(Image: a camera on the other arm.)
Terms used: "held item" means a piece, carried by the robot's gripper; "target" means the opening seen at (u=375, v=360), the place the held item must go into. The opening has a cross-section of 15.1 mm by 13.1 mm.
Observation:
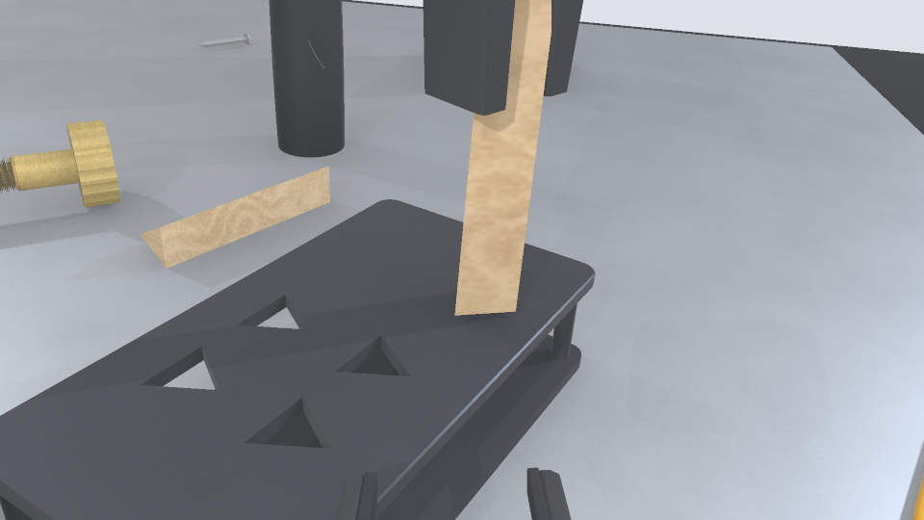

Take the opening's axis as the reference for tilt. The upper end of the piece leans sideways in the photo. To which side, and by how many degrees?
Right, 1.7°

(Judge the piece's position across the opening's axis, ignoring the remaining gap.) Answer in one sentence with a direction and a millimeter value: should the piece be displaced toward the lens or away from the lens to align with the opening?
It should be displaced 20.8 mm toward the lens.

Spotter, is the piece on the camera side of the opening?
No

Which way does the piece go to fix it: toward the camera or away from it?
Toward the camera, 20.8 mm.

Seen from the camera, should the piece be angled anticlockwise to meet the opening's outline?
No

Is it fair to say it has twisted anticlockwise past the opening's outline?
Yes

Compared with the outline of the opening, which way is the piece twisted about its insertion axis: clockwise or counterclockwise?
It's twisted counterclockwise.

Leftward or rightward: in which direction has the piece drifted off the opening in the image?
Rightward

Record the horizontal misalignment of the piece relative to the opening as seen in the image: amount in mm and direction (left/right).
21.7 mm right

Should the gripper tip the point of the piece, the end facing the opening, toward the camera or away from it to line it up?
Away from it

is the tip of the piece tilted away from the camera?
no

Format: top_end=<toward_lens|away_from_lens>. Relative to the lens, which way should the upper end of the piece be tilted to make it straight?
top_end=toward_lens
